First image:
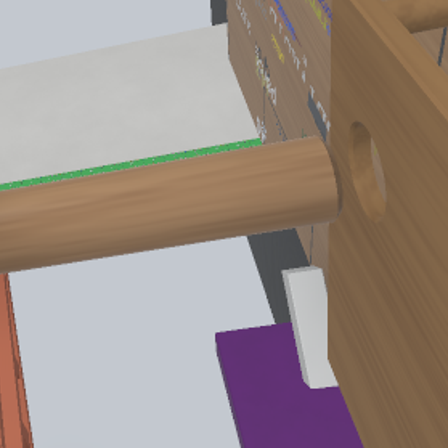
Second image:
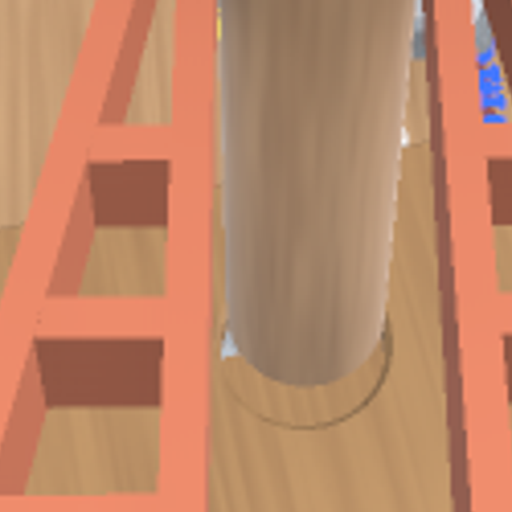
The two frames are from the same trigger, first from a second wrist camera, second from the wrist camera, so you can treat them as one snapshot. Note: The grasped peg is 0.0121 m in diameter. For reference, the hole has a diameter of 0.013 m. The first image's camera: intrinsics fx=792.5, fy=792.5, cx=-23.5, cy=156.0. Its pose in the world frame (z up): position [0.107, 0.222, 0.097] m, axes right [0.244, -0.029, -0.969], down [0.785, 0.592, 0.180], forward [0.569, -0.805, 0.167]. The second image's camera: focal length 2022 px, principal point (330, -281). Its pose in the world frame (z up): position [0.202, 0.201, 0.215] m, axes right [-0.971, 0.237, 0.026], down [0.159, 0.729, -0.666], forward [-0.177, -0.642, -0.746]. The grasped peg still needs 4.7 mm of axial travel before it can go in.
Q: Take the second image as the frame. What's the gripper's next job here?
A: It's lined up and straight, so guide it straight in.
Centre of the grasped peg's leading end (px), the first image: (330, 177)
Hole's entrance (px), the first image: (365, 171)
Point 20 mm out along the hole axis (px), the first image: (216, 196)
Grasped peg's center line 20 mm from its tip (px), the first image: (183, 202)
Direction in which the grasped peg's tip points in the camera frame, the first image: [0.97, -0.18, -0.17]
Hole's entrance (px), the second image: (303, 342)
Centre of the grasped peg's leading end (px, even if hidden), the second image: (305, 316)
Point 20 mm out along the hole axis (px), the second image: (308, 219)
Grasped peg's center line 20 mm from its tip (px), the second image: (310, 186)
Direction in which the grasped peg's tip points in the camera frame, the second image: [-0.03, 0.67, 0.74]
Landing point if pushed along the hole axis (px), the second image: (304, 342)
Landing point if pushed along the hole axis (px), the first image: (366, 171)
